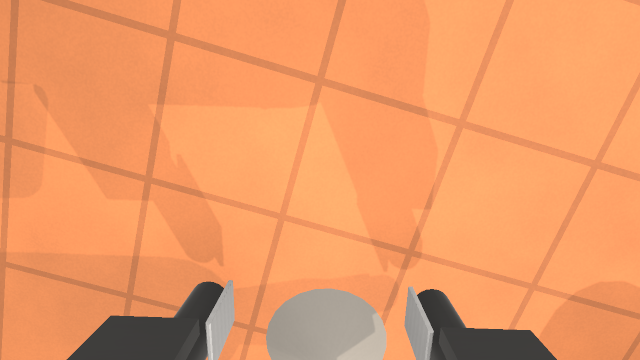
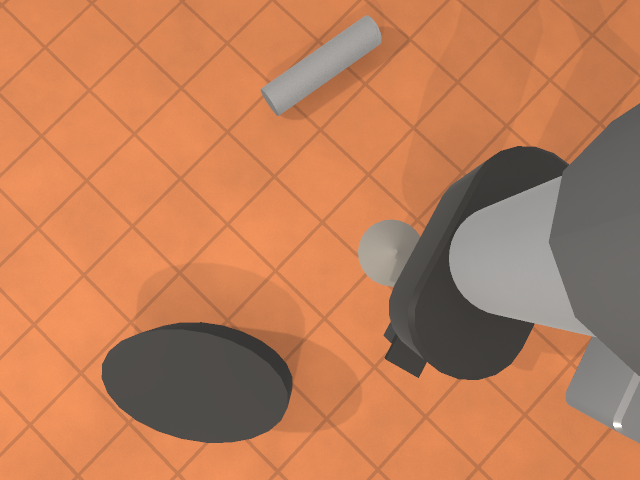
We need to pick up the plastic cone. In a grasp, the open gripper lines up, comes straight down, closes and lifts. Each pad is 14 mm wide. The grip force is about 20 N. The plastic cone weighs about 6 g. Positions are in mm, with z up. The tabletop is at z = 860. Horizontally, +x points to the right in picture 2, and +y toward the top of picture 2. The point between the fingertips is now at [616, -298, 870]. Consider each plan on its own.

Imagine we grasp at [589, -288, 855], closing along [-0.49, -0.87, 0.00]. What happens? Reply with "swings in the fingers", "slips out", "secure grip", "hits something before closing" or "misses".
hits something before closing

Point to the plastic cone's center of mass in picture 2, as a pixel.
[392, 252]

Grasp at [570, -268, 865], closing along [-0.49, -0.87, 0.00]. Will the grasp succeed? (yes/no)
no

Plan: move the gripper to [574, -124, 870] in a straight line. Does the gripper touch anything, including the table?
Yes.

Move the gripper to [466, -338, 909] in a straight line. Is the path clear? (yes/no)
no
